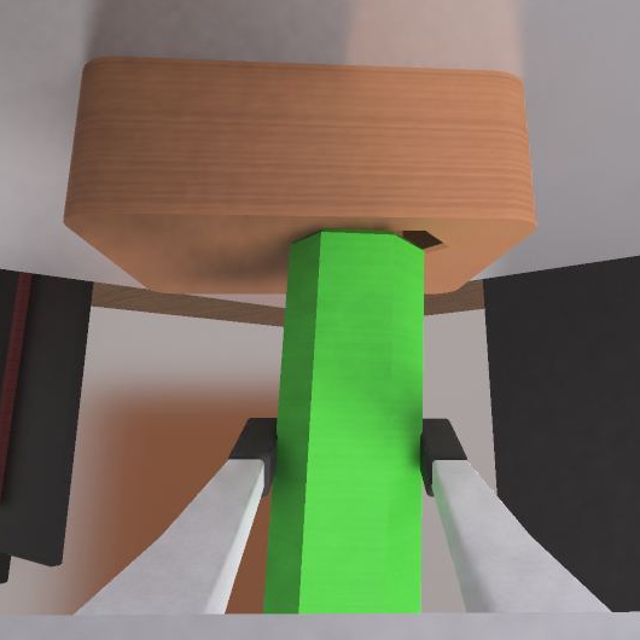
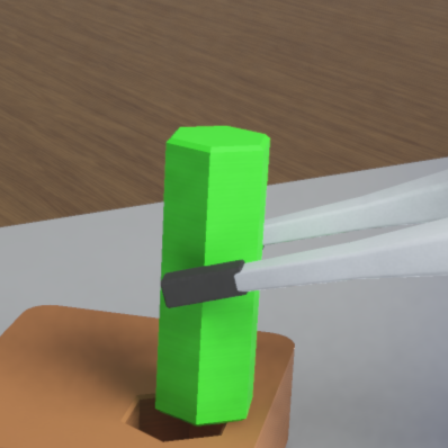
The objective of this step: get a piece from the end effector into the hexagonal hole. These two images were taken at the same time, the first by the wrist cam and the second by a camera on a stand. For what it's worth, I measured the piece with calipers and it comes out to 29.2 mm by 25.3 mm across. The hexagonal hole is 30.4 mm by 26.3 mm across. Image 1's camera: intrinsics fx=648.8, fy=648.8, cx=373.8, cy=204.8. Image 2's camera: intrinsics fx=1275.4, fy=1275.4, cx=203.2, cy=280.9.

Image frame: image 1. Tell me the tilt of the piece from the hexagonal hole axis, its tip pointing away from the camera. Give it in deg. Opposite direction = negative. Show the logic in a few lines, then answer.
If it were straight, the piece would be seen about 76° from end-on
It's seen about 76° from end-on
Its rear end leans 76 - 76 = 0°
Answer: 0

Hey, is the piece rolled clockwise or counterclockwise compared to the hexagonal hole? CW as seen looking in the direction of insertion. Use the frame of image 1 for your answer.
Counterclockwise

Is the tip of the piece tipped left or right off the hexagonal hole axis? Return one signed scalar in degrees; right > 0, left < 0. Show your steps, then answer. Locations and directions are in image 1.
Tip at x=357, y=242
50 mm back along its center line: x=347, y=492
If it were straight, that would be at x=359, y=492
The difference has a component of 12.6 px left
At about 5.13 px/mm, that's 12.6 / 5.13 = 2.5 mm
Its rear end leans asin(2.5 / 50) = 3° that way, so its tip points right
Answer: +3

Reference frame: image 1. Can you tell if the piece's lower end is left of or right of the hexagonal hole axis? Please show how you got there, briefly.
Tip at x=357, y=242, hexagonal hole at x=379, y=246
Gap along the axis ≈ 0.8 mm
Pushed straight in, it lands at x=357, y=239
Its miss has a component of 21.7 px left
Scale that way ≈ 4.48 px/mm
Offset = 21.7 / 4.48 = 4.8 mm
Answer: Left

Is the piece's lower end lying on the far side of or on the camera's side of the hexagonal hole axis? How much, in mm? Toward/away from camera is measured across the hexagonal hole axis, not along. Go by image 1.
6.8 mm to the camera's side

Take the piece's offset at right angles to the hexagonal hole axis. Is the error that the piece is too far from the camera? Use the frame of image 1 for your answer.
No
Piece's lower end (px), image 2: x=204, y=406
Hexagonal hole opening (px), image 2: x=177, y=414
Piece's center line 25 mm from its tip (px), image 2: x=208, y=323
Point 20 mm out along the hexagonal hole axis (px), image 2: x=180, y=349
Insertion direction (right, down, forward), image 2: [-0.04, 0.93, 0.37]
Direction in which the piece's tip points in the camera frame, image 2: [-0.05, 0.94, 0.32]
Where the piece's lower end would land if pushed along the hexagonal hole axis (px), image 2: x=204, y=409

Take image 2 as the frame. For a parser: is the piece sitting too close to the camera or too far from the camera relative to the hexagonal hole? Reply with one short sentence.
It is too far from the camera.

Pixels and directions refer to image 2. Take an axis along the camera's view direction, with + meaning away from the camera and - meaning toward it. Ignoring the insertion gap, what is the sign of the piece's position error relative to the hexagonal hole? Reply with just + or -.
+
